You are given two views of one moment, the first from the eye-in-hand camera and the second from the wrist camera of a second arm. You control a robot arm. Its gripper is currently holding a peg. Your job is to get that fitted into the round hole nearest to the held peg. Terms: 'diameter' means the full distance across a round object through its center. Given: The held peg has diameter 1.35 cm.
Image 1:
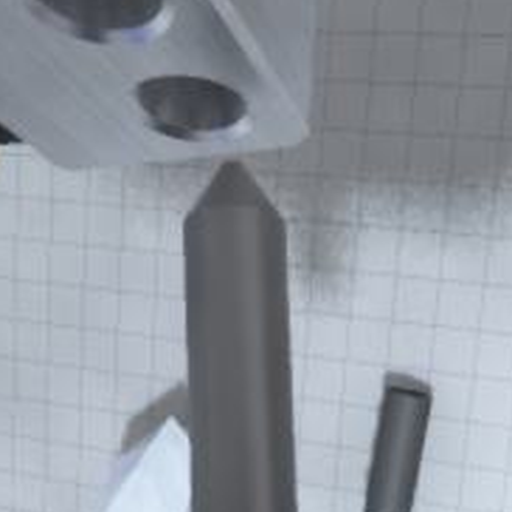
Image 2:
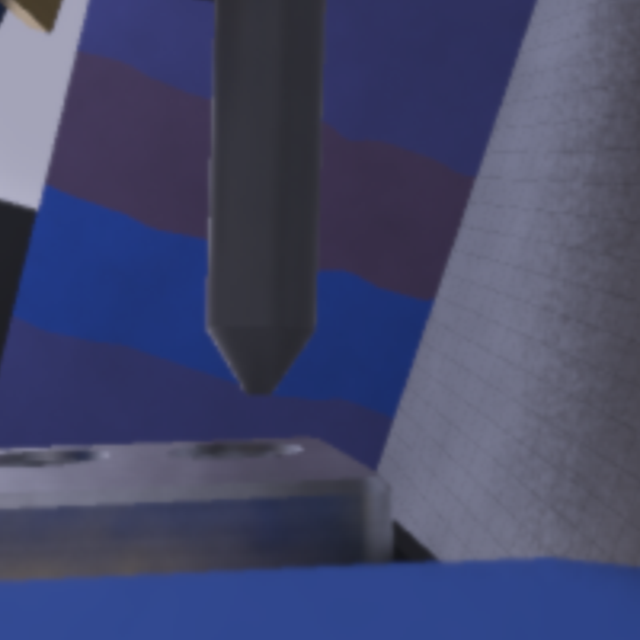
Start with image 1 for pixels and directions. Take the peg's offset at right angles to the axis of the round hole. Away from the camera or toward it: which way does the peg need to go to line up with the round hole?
toward

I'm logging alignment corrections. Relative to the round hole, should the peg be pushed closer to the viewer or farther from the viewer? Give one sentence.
It should be pushed closer to the viewer.

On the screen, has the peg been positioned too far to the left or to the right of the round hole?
It has been positioned too far to the right.

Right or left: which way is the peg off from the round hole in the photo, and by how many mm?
Right, 6 mm

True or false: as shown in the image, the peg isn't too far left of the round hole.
True

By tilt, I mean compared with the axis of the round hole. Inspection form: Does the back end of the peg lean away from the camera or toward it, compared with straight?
The back end leans 2° away from the camera.

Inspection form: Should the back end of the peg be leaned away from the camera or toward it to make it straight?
The back end should be leaned 2° toward the camera.

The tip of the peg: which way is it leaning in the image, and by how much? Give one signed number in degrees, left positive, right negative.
4°

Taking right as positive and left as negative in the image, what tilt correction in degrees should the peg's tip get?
4°
